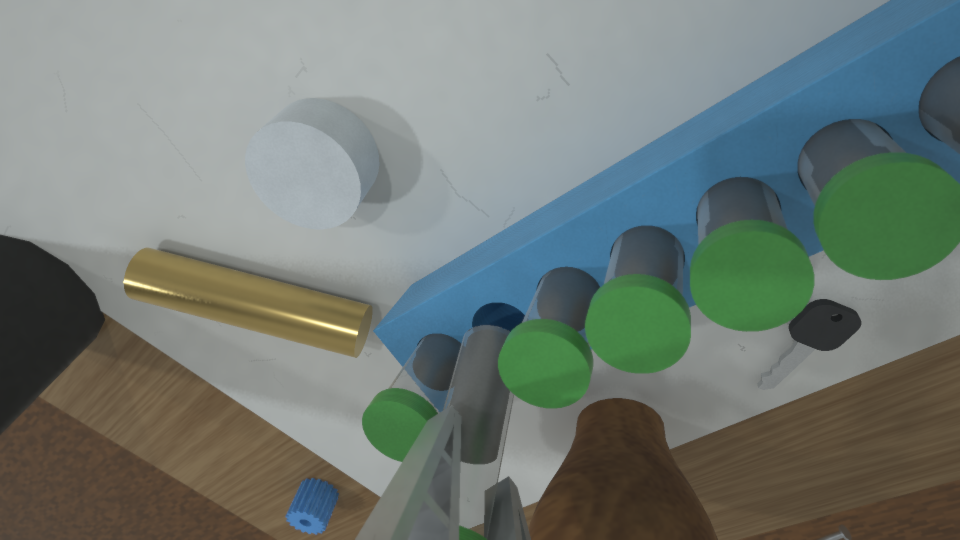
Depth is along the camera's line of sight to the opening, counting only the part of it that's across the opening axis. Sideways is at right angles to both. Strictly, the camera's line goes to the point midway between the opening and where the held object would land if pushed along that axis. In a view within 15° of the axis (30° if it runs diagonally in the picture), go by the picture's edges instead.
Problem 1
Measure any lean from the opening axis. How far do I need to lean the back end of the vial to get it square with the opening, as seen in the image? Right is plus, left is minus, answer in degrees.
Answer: -11°
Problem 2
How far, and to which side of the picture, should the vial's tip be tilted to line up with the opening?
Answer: 11° to the right
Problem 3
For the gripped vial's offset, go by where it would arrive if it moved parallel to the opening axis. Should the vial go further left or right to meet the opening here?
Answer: right
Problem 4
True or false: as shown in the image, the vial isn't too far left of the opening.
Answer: False
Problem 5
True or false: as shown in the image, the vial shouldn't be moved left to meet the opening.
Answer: True
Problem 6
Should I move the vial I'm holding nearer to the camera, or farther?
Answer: I should move it nearer.
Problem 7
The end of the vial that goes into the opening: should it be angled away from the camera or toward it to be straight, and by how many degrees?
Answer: Away from the camera, 15°
